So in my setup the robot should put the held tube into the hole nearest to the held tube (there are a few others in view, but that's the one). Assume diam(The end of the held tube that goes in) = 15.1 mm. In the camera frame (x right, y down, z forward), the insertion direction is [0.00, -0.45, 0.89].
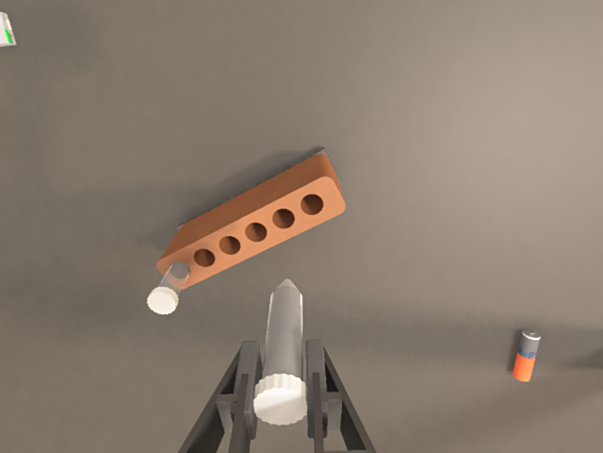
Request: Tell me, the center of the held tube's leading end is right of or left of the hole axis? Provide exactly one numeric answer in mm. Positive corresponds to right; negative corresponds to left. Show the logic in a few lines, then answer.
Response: Tip at [287, 281], hole at [283, 218]
Gap along the axis ≈ 74.9 mm
Pushed straight in, it lands at [290, 219]
Its miss has a component of 7.4 px right
Scale that way ≈ 1.4 px/mm
Offset = 7.4 / 1.4 = 5.3 mm
So: 5.3
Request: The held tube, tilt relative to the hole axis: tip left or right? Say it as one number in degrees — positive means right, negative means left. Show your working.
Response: Tip at [287, 281]
50 mm back along its center line: [283, 358]
If it were straight, that would be at [283, 358]
The difference has a component of 0.0 px right
At about 2.59 px/mm, that's 0.0 / 2.59 = 0.0 mm
Its rear end leans asin(0.0 / 50) = 0° that way
So: 0
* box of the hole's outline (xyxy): [272, 208, 294, 228]
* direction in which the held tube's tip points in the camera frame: [0.00, -0.45, 0.89]
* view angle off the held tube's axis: 36 deg
